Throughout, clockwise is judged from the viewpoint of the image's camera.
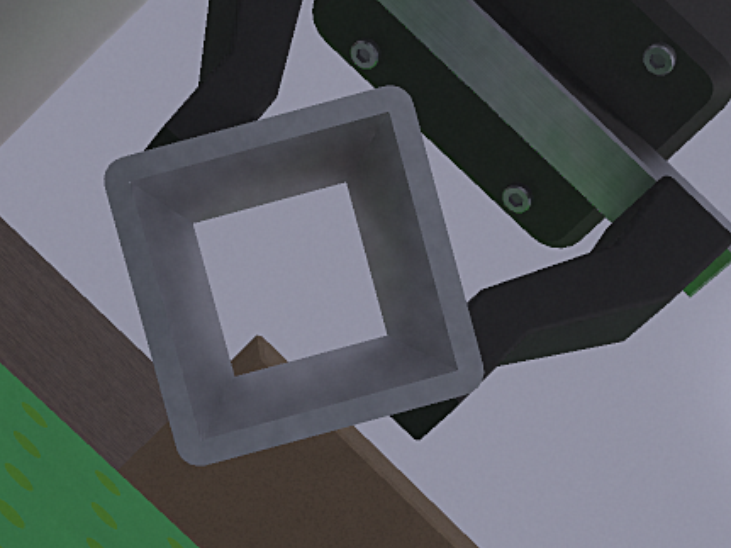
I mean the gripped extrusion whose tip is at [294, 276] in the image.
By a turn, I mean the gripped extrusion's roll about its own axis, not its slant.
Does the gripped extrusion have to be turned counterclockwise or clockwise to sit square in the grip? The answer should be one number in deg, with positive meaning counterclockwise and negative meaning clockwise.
32
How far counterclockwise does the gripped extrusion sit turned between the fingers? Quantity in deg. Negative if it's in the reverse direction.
-32
